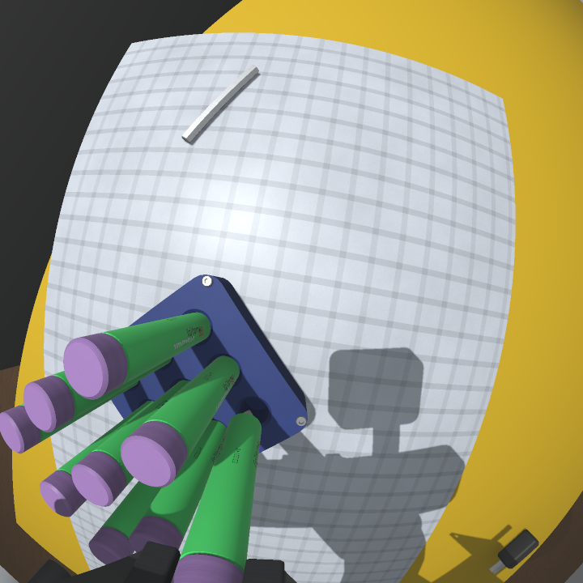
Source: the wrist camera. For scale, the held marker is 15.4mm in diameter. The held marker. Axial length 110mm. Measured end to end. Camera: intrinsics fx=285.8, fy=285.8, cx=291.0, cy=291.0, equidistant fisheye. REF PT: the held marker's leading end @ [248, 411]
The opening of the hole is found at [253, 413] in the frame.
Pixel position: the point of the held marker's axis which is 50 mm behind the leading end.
[236, 464]
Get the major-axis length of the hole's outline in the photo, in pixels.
31 px
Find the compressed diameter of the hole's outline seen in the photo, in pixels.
27 px
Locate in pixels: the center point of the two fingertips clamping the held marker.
[213, 561]
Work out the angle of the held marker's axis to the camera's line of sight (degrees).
25 deg
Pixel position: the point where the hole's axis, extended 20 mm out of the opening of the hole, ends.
[247, 430]
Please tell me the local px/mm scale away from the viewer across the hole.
1.7
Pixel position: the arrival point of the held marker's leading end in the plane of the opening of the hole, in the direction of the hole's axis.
[249, 411]
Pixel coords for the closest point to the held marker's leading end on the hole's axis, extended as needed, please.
[253, 413]
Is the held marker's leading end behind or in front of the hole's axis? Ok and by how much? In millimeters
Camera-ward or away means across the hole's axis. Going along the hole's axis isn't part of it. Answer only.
In front, 0.3 mm
